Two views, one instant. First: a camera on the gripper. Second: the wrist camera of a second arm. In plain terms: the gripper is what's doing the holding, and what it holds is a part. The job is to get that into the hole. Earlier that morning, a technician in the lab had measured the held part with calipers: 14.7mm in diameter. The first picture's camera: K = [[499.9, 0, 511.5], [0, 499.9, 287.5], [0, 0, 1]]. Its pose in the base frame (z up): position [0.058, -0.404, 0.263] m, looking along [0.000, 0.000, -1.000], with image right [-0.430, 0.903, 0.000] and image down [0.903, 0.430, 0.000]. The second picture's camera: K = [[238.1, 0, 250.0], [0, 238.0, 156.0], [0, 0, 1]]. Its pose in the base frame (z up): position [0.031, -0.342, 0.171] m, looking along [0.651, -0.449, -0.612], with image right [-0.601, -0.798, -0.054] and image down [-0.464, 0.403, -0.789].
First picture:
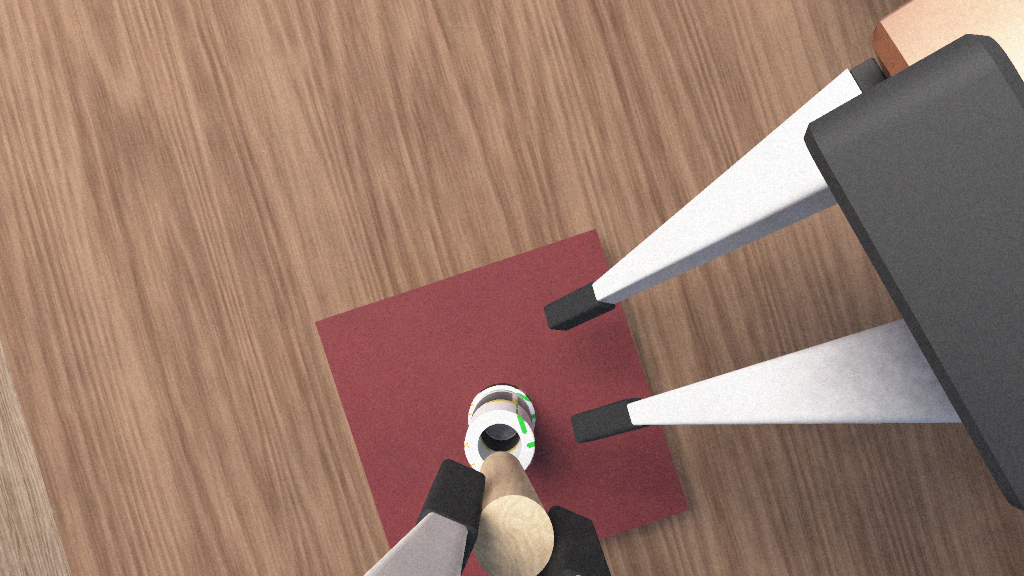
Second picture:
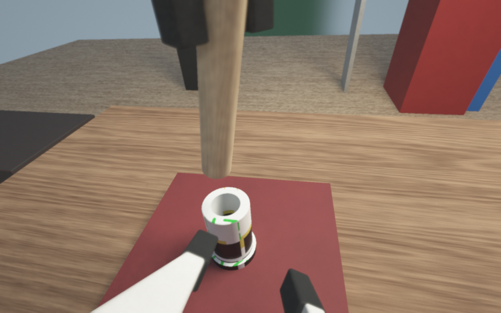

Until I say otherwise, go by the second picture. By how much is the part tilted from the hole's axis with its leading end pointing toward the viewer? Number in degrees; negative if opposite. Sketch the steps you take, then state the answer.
If it were straight, the part would be seen about 51° from end-on
It's seen about 41° from end-on
Its back end leans 51 - 41 = 10° toward the viewer, so its leading end points away from the viewer
So: -10

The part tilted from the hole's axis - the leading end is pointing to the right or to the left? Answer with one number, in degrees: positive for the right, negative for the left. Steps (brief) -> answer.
Leading end at (216, 167)
50 mm back along its center line: (218, 75)
If it were straight, that would be at (197, 66)
The difference has a component of 18.8 px to the right
At about 2.76 px/mm, that's 18.8 / 2.76 = 6.8 mm
Its back end leans asin(6.8 / 50) = 8° that way, so its leading end points to the left
So: -8

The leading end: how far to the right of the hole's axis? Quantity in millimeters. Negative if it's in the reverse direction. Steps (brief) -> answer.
Leading end at (216, 167), hole at (225, 204)
Gap along the axis ≈ 28.7 mm
Pushed straight in, it lands at (223, 205)
Its miss has a component of 2.3 px to the left
Scale that way ≈ 1.75 px/mm
Offset = 2.3 / 1.75 = 1.3 mm
So: -1.3

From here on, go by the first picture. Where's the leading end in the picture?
(501, 474)

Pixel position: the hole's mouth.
(499, 445)

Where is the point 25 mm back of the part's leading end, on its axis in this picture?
(503, 486)

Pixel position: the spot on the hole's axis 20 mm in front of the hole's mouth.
(498, 463)

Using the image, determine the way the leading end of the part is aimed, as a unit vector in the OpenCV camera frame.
[-0.05, 0.22, 0.97]

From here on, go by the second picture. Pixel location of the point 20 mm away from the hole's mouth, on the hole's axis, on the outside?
(221, 178)

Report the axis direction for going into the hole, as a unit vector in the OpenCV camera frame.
[0.05, 0.79, 0.61]

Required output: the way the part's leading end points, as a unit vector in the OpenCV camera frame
[-0.12, 0.69, 0.72]

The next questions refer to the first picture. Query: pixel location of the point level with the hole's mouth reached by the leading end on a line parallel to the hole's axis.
(503, 447)
